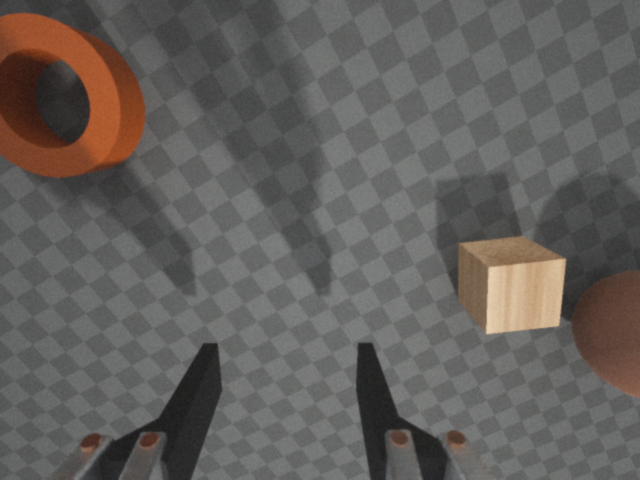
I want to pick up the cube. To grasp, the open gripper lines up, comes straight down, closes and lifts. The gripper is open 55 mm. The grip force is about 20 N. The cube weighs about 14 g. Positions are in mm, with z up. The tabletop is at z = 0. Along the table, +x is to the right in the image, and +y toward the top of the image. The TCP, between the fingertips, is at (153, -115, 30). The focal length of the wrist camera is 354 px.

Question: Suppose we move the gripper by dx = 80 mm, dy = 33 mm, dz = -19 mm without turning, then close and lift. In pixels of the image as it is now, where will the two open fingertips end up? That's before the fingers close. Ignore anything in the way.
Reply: (411, 271) and (537, 271)

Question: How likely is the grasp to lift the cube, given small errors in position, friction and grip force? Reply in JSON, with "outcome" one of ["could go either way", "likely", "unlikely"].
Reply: {"outcome": "could go either way"}

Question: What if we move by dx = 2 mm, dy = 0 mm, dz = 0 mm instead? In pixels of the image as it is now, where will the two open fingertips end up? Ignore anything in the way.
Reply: (225, 367) and (361, 366)

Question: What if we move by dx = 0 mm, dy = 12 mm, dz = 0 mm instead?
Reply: (217, 341) and (357, 341)

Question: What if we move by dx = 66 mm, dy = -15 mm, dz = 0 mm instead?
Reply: (381, 395) and (511, 394)

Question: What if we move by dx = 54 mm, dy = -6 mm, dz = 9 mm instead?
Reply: (357, 395) and (499, 394)

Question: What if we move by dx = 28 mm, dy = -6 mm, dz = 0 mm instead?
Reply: (291, 379) and (425, 379)
